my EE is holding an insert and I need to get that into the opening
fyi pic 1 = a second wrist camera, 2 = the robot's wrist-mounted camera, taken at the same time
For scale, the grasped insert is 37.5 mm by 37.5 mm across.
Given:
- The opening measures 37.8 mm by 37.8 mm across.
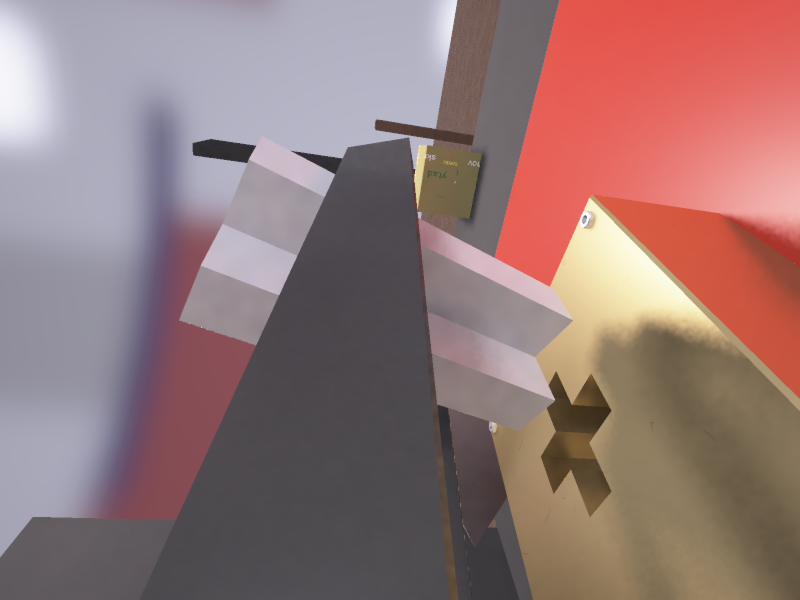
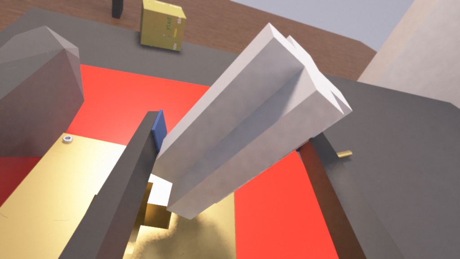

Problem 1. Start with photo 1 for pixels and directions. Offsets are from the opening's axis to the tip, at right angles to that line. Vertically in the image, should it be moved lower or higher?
Lower

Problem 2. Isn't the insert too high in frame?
Yes

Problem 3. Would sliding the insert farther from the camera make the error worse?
No

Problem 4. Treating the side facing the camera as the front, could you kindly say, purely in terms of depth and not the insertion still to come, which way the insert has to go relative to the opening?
Toward the back

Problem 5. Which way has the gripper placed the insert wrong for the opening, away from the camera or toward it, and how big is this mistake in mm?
Toward the camera, 10 mm.

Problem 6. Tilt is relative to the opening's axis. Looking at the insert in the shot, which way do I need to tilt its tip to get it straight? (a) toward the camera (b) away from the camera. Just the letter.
a

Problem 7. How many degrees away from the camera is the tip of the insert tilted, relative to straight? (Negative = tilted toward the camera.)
19°

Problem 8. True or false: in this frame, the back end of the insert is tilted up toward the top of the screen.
True
